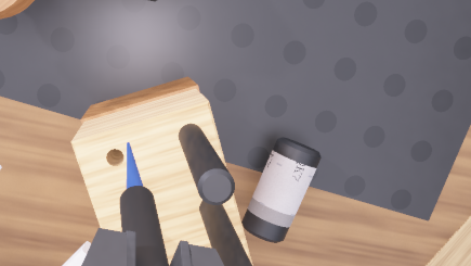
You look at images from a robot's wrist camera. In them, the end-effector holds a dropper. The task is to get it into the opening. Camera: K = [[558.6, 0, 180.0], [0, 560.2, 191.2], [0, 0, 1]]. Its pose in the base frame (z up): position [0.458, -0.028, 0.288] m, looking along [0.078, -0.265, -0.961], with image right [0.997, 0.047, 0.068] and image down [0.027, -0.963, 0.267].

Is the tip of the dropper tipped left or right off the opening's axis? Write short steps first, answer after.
Tip at (128, 143)
50 mm back along its center line: (139, 215)
If it were straight, that would be at (123, 184)
The difference has a component of 14.8 px right
At about 4.38 px/mm, that's 14.8 / 4.38 = 3.4 mm
Its back end leans asin(3.4 / 50) = 4° that way, so its tip points left
Answer: Left
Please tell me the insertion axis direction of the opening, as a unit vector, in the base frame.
[0.00, 0.00, -1.00]
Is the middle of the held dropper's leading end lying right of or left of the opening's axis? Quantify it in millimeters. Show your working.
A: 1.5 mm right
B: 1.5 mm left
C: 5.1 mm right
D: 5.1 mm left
Tip at (128, 143), opening at (115, 157)
Gap along the axis ≈ 16.7 mm
Pushed straight in, it lands at (129, 134)
Its miss has a component of 14.8 px right
Scale that way ≈ 2.93 px/mm
Offset = 14.8 / 2.93 = 5.1 mm
Answer: C
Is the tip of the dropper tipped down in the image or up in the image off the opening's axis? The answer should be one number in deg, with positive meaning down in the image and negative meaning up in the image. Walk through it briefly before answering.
Tip at (128, 143)
50 mm back along its center line: (139, 215)
If it were straight, that would be at (123, 184)
The difference has a component of 31.6 px down in the image
At about 4.19 px/mm, that's 31.6 / 4.19 = 7.5 mm
Its back end leans asin(7.5 / 50) = 9° that way, so its tip points up in the image
Answer: -9
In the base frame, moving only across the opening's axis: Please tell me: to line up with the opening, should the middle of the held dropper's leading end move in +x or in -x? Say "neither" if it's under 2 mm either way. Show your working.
Move right ≈ -5.1 mm, along [1.00, 0.05, 0.00]
Move down in the image ≈ 7.9 mm, along [0.05, -1.00, 0.00]
x: -5.1 × 1.0 + 7.9 × 0.05 = -4.7 mm
Answer: -x
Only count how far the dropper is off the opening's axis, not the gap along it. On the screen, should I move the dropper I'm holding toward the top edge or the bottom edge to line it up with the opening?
bottom
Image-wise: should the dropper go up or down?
Down
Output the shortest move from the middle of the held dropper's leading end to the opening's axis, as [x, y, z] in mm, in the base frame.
[-4.7, -8.1, 0.0]
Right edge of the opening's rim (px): (124, 157)
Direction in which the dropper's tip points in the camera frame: [-0.13, -0.41, 0.90]
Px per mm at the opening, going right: 2.9
